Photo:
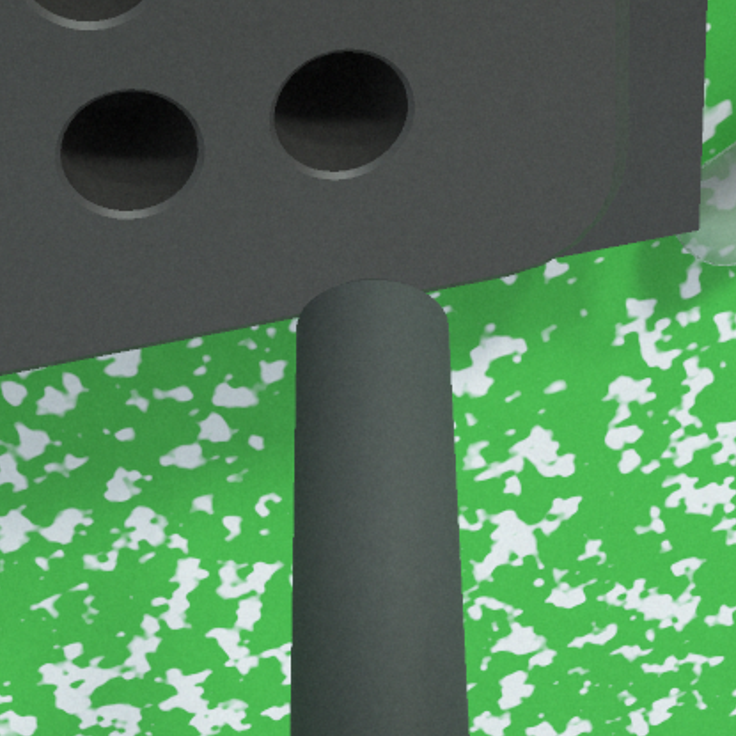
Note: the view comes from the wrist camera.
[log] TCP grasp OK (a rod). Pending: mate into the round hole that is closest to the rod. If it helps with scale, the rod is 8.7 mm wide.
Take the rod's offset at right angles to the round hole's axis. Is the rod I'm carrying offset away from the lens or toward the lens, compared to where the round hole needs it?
It's offset toward the lens.
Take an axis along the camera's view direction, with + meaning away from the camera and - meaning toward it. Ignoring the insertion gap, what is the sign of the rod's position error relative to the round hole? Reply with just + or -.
-
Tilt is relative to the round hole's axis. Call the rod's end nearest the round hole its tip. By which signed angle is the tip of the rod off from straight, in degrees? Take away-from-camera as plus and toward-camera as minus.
-11°
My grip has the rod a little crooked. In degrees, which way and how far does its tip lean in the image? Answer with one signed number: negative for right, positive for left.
-14°
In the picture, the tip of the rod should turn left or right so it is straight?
left
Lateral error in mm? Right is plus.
-2.6 mm
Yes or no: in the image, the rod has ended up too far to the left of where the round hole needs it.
Yes
